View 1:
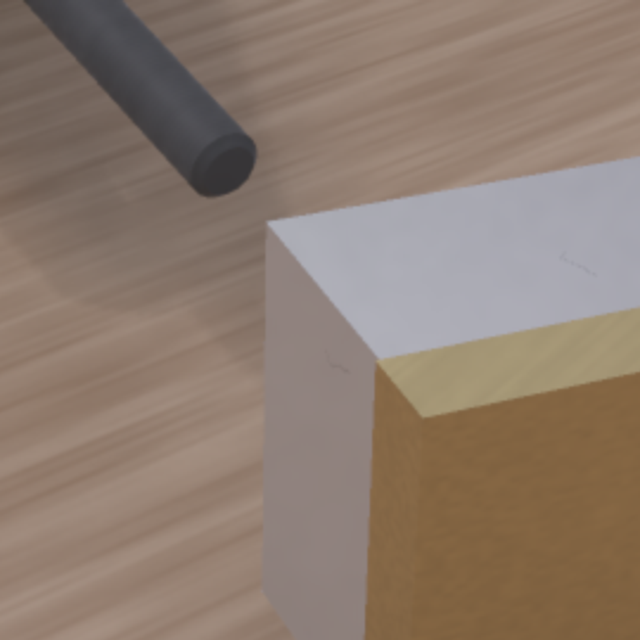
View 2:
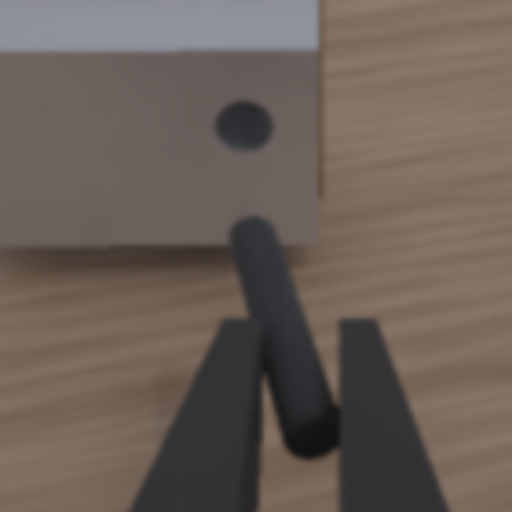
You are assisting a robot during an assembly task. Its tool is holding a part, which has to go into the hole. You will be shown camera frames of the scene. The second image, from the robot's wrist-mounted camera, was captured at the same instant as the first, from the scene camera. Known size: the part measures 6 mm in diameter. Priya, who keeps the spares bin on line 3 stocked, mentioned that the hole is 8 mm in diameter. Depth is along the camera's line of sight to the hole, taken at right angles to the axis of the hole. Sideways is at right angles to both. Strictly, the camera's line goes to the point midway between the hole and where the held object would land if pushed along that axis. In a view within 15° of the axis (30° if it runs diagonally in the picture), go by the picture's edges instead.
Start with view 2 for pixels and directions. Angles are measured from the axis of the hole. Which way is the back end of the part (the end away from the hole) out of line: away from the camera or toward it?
Toward it
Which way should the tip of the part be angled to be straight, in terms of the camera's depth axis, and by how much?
Toward the camera, 11°
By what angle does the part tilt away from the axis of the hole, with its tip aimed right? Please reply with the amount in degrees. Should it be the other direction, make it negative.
-9
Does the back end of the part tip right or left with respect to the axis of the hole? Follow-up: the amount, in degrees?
9° right
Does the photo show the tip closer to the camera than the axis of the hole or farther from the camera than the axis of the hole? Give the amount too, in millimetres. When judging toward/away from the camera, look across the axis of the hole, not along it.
0.6 mm closer
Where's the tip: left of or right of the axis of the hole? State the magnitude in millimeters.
1.9 mm right
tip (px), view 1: [229, 171]
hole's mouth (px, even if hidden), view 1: [394, 342]
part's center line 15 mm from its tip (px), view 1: [129, 62]
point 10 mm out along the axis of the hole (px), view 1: [337, 273]
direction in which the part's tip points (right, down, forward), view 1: [0.60, 0.66, -0.44]
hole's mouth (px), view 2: [244, 127]
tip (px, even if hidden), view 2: [251, 236]
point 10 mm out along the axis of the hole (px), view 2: [241, 167]
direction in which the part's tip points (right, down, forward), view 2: [-0.18, -0.45, 0.87]
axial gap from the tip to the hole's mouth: 26.1 mm
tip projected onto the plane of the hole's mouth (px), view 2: [258, 124]
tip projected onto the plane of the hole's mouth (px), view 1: [370, 342]
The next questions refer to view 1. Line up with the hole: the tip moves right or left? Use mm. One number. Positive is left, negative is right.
-1.3
